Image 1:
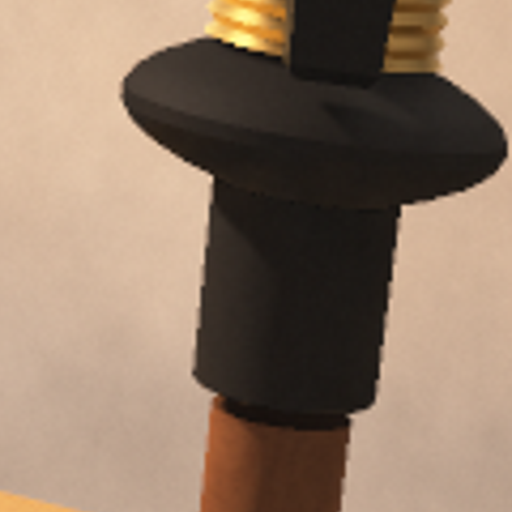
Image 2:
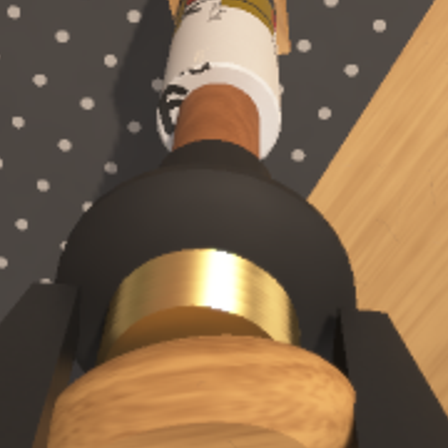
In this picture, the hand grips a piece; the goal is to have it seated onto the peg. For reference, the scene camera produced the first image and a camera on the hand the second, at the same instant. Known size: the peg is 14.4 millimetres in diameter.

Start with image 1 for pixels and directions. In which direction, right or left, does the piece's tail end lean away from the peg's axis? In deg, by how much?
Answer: 0.0°
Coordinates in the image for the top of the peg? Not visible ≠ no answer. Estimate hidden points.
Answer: [281, 411]
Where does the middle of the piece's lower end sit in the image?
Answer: [284, 390]
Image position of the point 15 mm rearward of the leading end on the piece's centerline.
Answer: [302, 239]
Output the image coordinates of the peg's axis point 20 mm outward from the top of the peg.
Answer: [305, 209]
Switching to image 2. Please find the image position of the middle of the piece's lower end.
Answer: [212, 194]
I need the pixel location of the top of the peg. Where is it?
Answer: [213, 187]
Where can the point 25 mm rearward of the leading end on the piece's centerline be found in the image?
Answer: [204, 294]
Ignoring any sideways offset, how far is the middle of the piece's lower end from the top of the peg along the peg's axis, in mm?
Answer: 2.2 mm
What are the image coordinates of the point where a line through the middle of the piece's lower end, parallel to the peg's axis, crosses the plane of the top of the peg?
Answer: [213, 187]
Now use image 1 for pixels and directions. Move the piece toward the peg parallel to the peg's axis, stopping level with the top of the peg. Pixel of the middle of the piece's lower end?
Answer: [281, 411]
